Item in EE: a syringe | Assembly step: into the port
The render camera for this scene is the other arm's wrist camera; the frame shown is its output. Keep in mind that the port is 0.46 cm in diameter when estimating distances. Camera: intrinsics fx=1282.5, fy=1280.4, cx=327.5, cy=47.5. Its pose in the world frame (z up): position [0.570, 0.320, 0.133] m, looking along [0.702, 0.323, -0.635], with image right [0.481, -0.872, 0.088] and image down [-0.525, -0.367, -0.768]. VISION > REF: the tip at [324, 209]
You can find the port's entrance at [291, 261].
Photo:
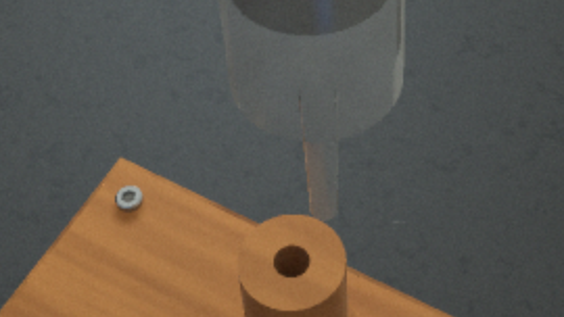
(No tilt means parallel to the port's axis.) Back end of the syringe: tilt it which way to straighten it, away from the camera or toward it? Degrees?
Toward the camera, 4°
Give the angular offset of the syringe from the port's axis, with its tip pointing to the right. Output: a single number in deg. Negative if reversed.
0
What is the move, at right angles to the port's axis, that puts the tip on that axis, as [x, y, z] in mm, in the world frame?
[-2.8, 3.4, -0.7]
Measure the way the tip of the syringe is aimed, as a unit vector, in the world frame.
[0.17, -0.04, -0.98]
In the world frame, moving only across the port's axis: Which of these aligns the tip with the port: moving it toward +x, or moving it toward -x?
-x
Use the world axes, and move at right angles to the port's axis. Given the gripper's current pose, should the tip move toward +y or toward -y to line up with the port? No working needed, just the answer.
+y
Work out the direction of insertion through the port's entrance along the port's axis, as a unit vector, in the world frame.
[0.23, 0.00, -0.97]
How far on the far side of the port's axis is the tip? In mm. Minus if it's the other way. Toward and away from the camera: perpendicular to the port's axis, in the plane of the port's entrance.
0.5
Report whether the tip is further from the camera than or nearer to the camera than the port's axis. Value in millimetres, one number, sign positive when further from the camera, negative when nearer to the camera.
0.5
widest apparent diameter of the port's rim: 37 px
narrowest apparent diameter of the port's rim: 32 px
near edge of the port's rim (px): [292, 277]
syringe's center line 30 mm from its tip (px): [314, 37]
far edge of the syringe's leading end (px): [323, 198]
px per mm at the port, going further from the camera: 7.0
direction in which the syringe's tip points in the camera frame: [0.03, 0.68, 0.73]
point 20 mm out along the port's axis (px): [283, 174]
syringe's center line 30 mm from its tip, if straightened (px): [316, 53]
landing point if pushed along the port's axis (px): [326, 254]
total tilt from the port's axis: 4°
